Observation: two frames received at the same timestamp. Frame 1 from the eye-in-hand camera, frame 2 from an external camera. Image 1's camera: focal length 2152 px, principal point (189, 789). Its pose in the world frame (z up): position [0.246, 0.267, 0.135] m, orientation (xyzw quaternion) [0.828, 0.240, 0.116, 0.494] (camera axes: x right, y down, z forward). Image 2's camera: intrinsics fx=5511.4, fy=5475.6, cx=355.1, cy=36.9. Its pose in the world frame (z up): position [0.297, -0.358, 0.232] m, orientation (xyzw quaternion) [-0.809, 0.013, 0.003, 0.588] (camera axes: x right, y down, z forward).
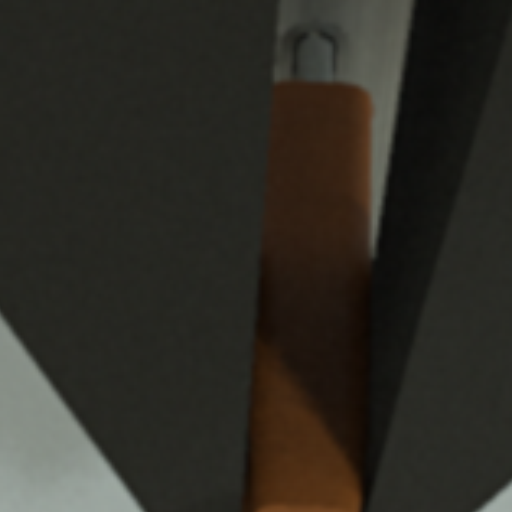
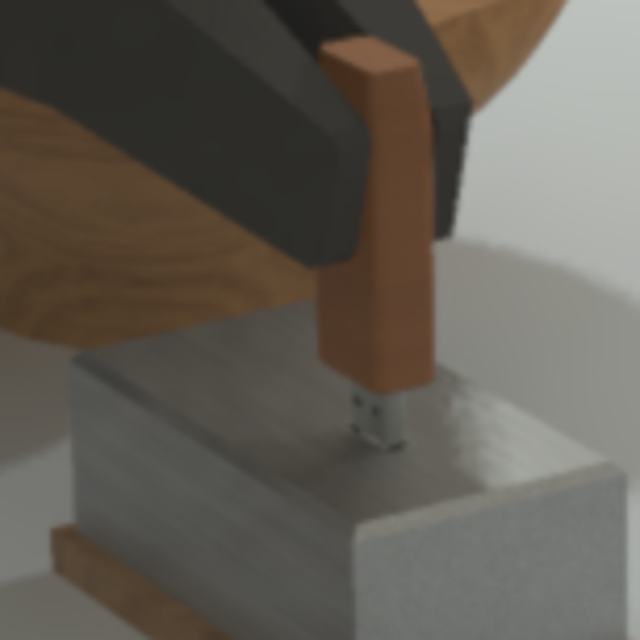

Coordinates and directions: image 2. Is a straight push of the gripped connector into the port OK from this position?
Yes. It's lined up and straight, so push it straight in.
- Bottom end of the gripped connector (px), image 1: (312, 79)
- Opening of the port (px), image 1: (312, 79)
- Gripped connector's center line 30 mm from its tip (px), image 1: (304, 410)
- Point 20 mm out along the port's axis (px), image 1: (307, 292)
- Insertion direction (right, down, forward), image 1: [0.05, -0.87, 0.48]
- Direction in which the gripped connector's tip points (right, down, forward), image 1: [0.05, -0.87, 0.48]
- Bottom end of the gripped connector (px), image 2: (377, 433)
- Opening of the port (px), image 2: (378, 435)
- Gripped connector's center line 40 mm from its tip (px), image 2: (370, 70)
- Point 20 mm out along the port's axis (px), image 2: (374, 255)
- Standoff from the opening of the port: 0.2 mm
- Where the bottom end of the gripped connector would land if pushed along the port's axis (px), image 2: (377, 434)
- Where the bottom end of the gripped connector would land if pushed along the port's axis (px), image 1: (312, 78)
